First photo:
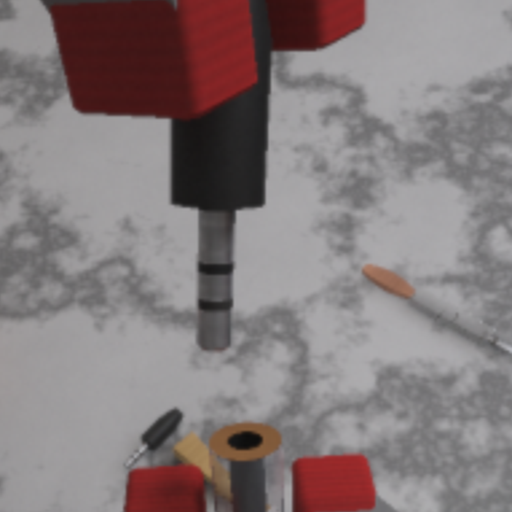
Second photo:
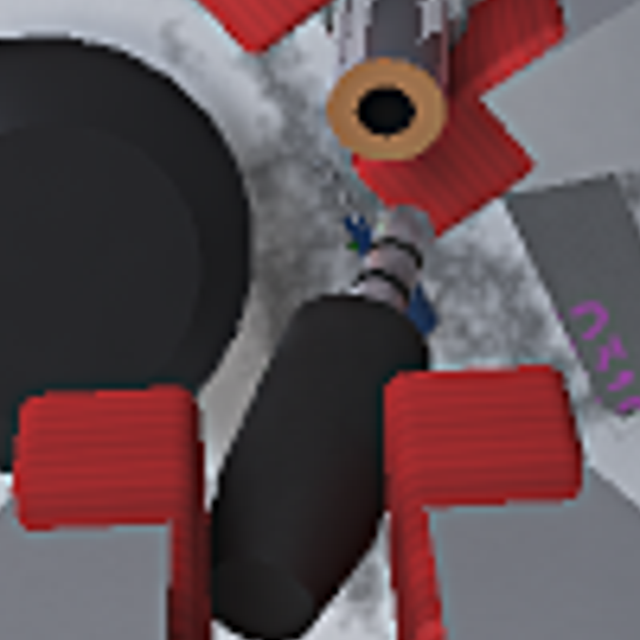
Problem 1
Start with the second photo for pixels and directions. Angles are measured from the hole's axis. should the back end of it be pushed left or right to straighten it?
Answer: right
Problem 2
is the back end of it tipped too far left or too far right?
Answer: left
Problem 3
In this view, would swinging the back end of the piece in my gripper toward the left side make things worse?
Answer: Yes
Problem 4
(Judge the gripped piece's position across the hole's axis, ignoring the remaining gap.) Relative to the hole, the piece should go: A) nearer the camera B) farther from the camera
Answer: A
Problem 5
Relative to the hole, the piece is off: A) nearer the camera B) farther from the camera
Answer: B
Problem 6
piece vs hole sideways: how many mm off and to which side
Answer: 2.1 mm, right
